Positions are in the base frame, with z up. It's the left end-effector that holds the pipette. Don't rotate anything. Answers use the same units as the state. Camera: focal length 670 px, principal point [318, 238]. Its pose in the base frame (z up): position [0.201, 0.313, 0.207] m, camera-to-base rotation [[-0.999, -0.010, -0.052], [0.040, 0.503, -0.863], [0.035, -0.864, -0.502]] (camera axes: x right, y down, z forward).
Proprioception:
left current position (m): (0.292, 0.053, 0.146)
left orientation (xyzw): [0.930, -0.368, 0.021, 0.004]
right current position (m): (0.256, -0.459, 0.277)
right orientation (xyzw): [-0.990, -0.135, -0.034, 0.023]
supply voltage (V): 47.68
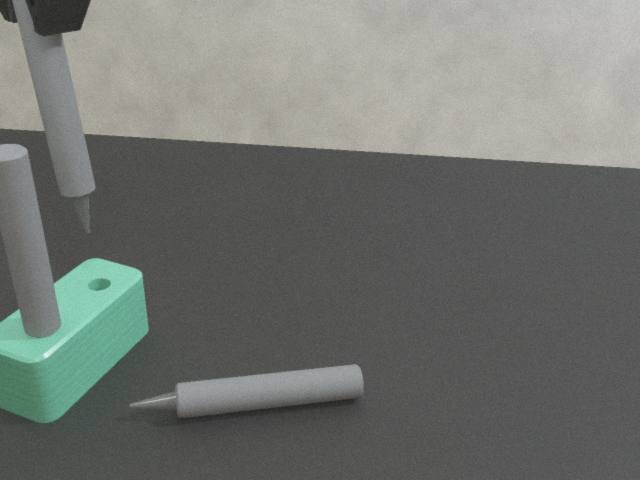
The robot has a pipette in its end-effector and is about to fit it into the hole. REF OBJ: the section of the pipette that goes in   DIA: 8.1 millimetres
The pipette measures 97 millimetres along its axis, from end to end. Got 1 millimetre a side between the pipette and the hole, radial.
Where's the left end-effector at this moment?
(0.292, 0.053, 0.146)
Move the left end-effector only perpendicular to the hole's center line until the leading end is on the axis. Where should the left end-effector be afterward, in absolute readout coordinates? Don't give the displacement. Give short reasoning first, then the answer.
Now at (0.292, 0.053, 0.146)
Move by (-0.001, -0.001, 0.000)
x: 0.292 - 0.001 = 0.291
y: 0.053 - 0.001 = 0.052
z: 0.146 + 0.000 = 0.146
So: (0.291, 0.052, 0.146)
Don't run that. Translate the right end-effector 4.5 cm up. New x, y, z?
(0.256, -0.459, 0.322)
